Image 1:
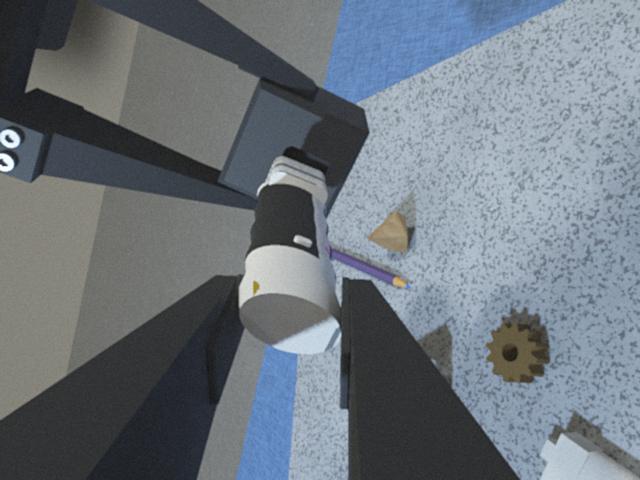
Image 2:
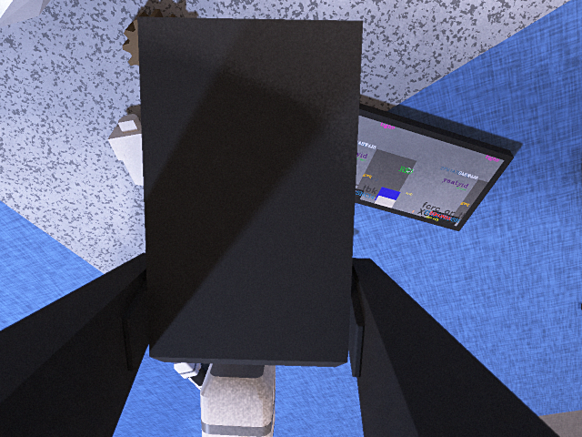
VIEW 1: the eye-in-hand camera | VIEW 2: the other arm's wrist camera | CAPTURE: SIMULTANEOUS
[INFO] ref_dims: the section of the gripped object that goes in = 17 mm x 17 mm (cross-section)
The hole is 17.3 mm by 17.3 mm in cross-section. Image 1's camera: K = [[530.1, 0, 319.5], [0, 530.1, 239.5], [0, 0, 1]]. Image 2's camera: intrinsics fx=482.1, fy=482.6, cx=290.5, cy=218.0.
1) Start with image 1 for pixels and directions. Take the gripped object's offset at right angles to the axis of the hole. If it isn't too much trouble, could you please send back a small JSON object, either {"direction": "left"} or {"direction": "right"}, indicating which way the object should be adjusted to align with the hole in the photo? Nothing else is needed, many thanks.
{"direction": "right"}
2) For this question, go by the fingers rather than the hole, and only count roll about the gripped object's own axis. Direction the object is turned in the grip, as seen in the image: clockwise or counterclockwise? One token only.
clockwise
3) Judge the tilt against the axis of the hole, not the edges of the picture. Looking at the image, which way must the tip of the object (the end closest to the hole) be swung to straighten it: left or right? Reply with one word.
right
